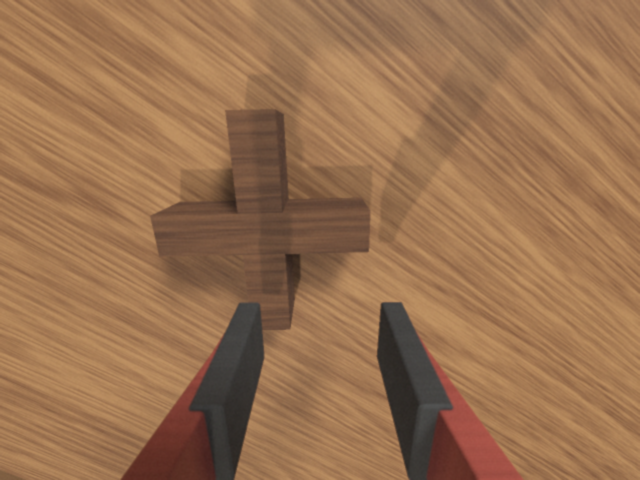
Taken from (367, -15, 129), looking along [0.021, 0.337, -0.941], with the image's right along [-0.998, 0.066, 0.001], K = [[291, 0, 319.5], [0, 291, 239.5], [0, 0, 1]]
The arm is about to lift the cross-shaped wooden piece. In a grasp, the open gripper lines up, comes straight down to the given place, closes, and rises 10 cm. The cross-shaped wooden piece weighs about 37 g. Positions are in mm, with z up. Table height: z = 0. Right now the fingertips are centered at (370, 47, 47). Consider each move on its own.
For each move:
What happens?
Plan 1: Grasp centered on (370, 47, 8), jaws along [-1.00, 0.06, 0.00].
A finger hits the cross-shaped wooden piece on the way in.
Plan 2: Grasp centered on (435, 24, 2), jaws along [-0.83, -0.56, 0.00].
A finger hits the cross-shaped wooden piece on the way in.
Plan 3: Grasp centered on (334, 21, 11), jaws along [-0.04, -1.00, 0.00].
The fingers miss it, and close on air.
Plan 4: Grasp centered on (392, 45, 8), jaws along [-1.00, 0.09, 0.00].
It's held firmly, and lifts cleanly.
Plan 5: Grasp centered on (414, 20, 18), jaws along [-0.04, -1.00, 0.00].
It's held firmly, and lifts cleanly.
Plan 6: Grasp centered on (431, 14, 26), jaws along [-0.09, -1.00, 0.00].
The fingers miss it, and close on air.
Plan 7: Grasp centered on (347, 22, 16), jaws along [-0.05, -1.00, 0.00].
It's held firmly, and lifts cleanly.
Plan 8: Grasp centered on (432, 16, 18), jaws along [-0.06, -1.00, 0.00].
It's held firmly, and lifts cleanly.
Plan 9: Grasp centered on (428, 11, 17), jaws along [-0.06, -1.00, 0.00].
It's held firmly, and lifts cleanly.
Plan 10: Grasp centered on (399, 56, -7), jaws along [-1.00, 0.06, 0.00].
A finger hits the table on the way in.
